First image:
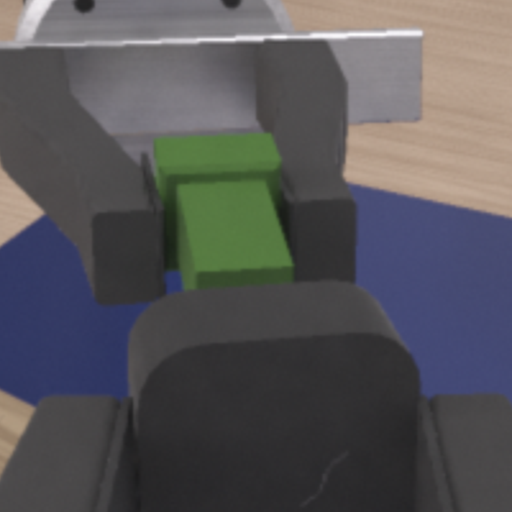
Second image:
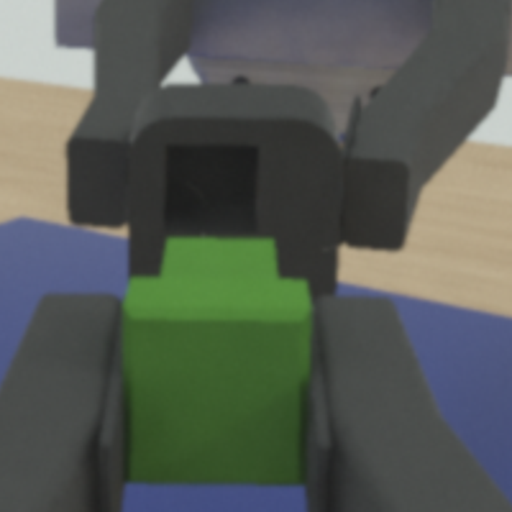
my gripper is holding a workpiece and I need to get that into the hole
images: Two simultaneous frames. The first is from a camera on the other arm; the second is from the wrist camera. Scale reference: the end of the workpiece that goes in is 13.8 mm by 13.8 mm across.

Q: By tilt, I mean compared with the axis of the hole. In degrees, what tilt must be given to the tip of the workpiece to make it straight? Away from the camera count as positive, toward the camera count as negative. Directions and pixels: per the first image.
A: -9°
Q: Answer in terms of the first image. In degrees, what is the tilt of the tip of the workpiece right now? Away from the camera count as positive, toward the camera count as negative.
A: +9°
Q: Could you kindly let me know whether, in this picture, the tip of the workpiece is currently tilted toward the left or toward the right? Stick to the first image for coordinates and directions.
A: The tip is tilted toward the left.
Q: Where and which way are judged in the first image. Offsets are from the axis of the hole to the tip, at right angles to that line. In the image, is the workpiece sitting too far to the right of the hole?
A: No
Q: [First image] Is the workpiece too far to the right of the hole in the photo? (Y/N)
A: N
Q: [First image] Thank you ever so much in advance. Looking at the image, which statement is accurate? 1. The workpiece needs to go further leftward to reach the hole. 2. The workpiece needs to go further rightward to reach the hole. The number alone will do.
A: 2
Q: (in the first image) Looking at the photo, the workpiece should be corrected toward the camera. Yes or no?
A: Yes
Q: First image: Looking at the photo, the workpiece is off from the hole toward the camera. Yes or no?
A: No
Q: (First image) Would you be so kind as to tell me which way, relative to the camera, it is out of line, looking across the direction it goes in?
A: Away from the camera
